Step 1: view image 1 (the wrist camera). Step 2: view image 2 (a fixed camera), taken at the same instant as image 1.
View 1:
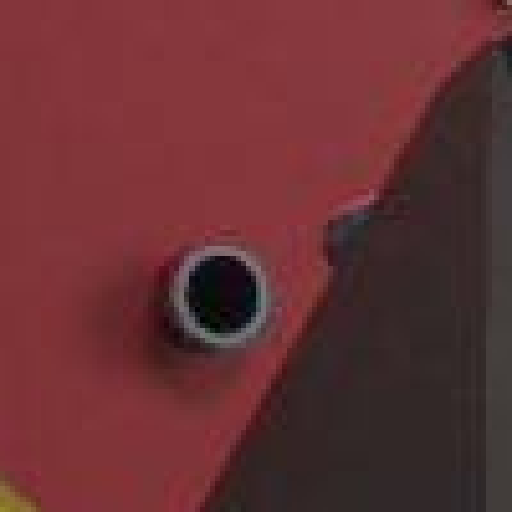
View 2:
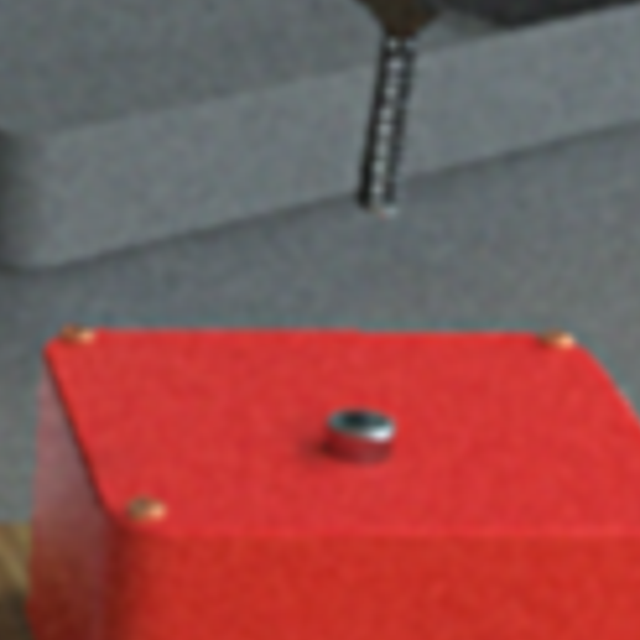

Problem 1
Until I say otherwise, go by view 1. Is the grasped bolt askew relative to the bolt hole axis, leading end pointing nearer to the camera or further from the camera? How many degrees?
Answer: Can't tell exactly from this view: somewhere between 8.0° nearer and 22.0° further. I'd look again from closer, or from another side.
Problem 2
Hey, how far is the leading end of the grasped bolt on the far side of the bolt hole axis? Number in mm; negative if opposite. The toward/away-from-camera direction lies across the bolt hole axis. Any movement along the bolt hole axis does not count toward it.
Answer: -2.4
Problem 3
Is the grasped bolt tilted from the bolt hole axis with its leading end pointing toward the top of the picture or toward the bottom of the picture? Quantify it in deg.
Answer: Hard to tell from this view: somewhere between 22.0° up and 8.0° down. I'd look again from closer, or from another side.
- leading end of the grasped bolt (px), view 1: [352, 245]
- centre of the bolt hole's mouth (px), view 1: [222, 294]
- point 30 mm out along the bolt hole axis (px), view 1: [383, 252]
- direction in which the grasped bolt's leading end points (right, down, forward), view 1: [-0.56, 0.21, 0.80]
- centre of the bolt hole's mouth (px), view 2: [360, 420]
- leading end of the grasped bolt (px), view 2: [374, 207]
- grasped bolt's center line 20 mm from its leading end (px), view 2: [398, 65]
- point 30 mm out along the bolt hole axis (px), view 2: [381, 213]
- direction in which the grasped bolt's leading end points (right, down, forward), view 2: [-0.15, 0.88, 0.44]
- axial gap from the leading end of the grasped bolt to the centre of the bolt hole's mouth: 29.9 mm
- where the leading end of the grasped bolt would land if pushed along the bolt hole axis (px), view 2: [354, 413]
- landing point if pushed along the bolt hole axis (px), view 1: [194, 289]
